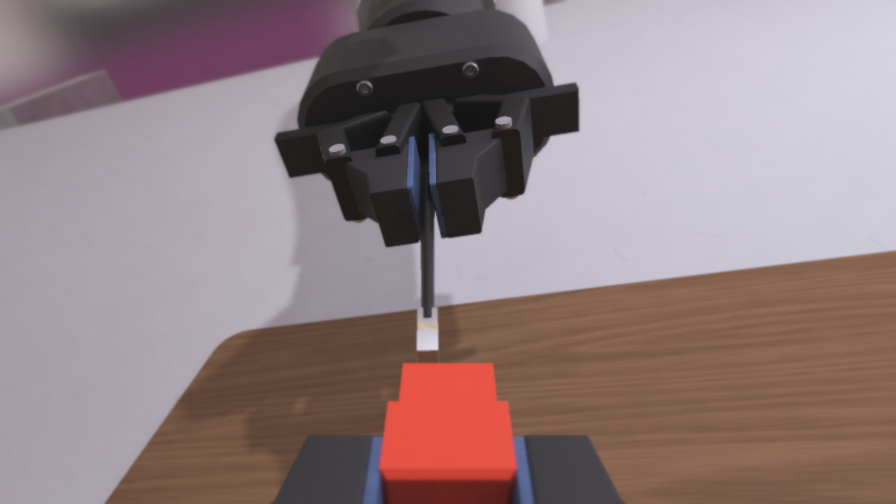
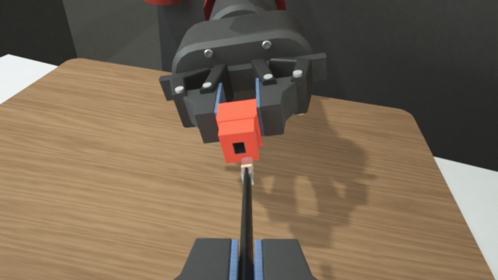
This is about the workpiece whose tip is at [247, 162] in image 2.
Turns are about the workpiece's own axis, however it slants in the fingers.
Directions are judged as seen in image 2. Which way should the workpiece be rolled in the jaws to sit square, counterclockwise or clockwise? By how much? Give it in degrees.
Clockwise, 9.9°
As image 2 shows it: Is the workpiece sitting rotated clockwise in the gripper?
No
